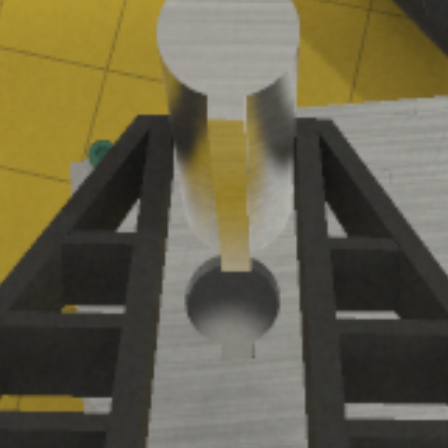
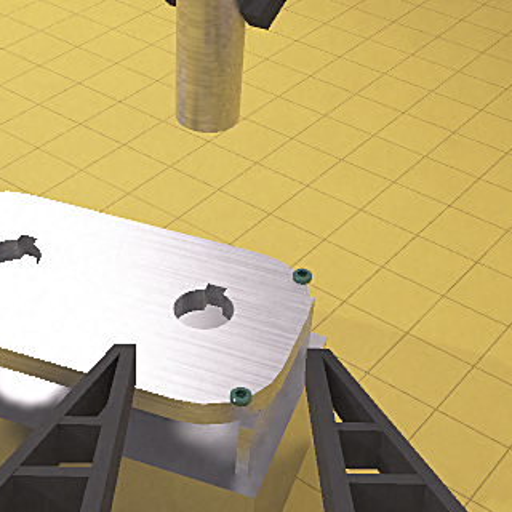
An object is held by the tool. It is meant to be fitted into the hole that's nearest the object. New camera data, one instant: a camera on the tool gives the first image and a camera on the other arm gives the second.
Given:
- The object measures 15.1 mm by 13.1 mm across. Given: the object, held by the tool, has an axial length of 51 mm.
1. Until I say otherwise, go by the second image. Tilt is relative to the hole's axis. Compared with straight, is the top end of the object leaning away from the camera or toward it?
Toward
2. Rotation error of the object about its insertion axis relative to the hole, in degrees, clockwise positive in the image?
+6
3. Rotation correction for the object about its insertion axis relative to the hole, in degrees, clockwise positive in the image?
-6
